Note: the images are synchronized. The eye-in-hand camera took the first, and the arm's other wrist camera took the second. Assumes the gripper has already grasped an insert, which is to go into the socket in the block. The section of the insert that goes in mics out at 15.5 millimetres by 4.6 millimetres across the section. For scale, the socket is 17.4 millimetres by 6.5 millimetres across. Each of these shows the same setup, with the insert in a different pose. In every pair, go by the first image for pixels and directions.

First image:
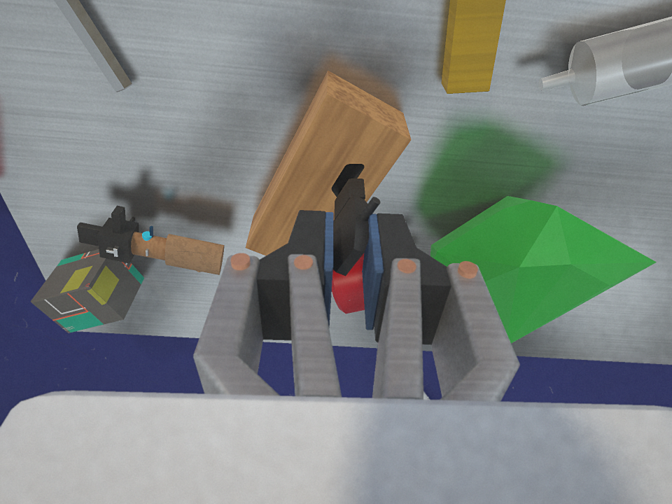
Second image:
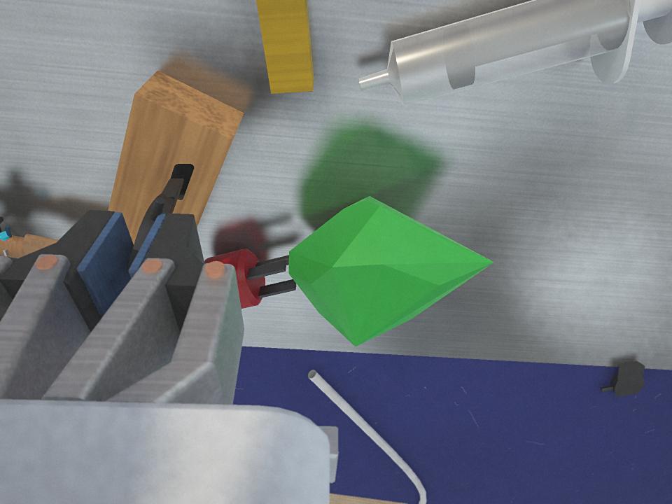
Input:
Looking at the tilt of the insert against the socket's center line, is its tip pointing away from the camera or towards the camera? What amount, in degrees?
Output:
0°
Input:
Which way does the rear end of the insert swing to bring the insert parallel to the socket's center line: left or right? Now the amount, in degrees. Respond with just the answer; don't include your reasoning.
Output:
0°
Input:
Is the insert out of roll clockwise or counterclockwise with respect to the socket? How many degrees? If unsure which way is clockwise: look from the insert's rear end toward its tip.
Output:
0°
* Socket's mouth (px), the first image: [346, 180]

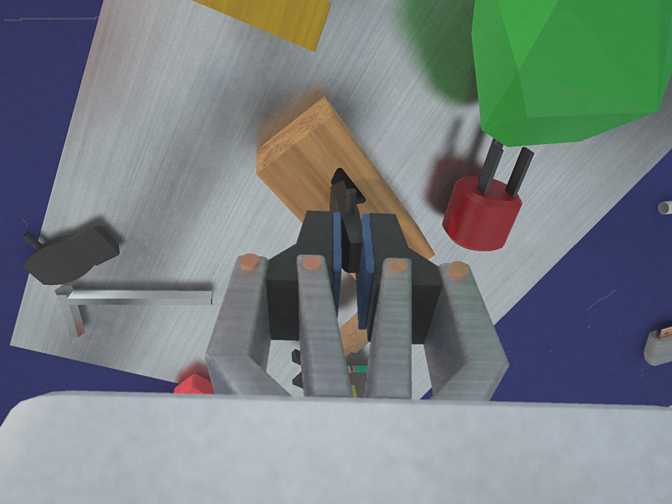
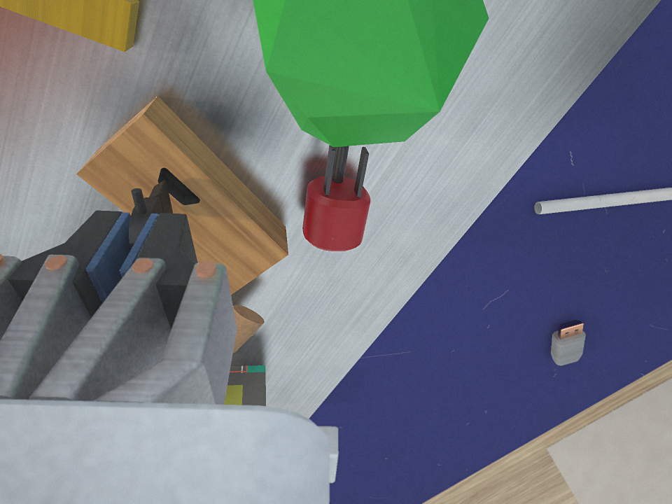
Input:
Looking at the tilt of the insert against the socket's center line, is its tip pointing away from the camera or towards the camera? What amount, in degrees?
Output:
0°
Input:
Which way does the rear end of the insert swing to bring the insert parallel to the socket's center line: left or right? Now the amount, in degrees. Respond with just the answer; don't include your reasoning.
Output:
0°
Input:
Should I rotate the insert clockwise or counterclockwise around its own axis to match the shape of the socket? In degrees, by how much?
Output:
38° counterclockwise
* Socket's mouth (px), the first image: [347, 189]

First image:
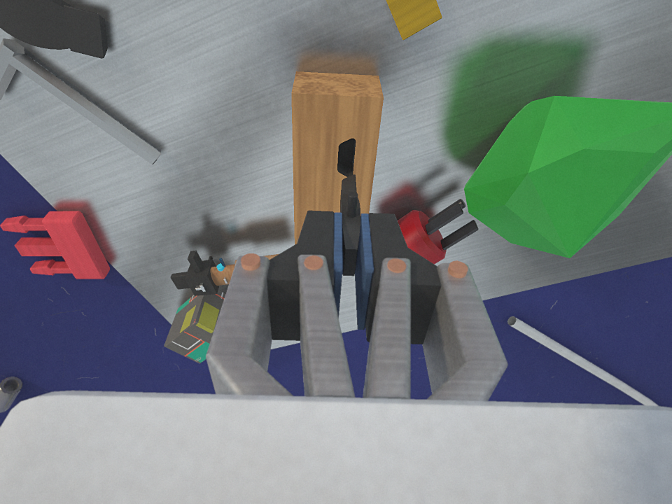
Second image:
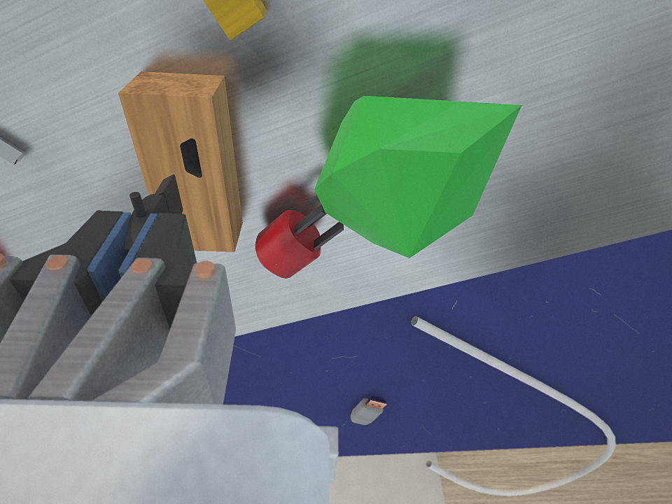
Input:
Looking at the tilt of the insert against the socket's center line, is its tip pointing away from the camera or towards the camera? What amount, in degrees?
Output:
0°
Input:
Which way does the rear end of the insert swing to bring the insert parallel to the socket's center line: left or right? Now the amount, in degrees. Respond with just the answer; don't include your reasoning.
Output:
0°
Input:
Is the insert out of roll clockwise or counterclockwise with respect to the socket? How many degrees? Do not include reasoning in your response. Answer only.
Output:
0°
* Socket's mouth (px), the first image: [346, 158]
